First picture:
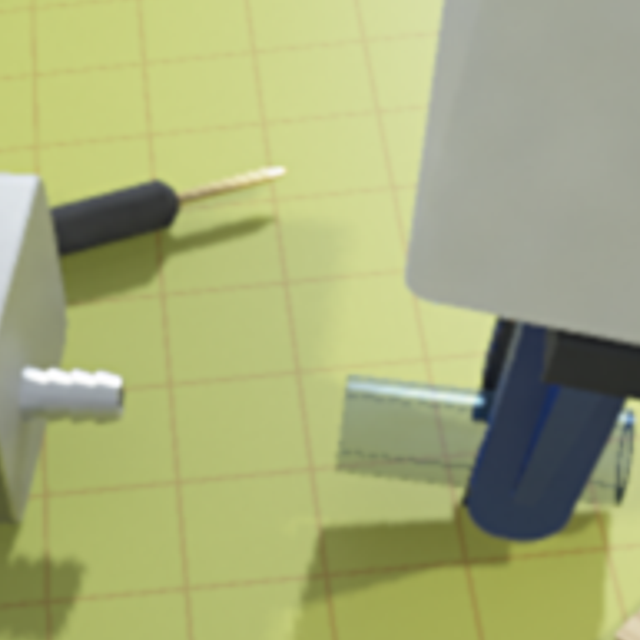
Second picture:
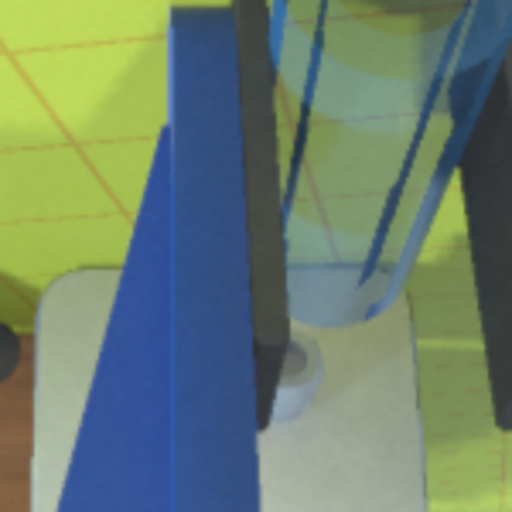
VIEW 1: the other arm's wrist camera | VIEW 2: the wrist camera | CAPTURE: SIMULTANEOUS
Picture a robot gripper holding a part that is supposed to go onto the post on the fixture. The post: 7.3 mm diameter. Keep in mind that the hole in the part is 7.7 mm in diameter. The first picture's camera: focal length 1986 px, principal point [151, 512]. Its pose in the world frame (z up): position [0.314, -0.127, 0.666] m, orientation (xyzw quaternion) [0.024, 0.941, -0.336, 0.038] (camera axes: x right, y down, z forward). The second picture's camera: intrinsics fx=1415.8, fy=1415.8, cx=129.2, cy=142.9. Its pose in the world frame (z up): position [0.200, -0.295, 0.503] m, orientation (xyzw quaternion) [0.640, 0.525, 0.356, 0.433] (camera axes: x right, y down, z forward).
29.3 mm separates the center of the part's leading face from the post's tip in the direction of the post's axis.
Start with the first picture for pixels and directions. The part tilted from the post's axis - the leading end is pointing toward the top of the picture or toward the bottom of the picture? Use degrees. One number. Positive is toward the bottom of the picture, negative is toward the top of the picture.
-4
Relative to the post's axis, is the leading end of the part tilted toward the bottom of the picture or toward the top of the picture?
up
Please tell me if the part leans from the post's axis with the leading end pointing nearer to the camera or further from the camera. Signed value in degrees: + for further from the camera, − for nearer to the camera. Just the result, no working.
-4
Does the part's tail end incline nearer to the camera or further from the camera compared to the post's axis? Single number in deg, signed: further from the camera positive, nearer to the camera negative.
4
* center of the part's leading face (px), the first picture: [341, 423]
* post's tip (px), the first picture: [121, 399]
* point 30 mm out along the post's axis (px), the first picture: [346, 411]
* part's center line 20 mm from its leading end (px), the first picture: [494, 441]
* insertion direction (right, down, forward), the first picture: [-0.98, -0.06, 0.16]
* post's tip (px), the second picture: [288, 357]
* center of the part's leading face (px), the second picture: [327, 247]
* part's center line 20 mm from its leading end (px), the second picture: [360, 123]
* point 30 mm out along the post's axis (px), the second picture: [319, 264]
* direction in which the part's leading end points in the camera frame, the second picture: [0.02, 0.45, 0.89]
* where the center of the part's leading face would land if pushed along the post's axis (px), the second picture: [295, 341]
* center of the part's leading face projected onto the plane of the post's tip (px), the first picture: [121, 411]
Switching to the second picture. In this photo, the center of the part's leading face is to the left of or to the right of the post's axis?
right
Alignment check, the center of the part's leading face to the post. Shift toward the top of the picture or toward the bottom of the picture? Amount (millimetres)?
2 mm down
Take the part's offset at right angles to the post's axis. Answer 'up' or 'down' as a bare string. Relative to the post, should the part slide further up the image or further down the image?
down
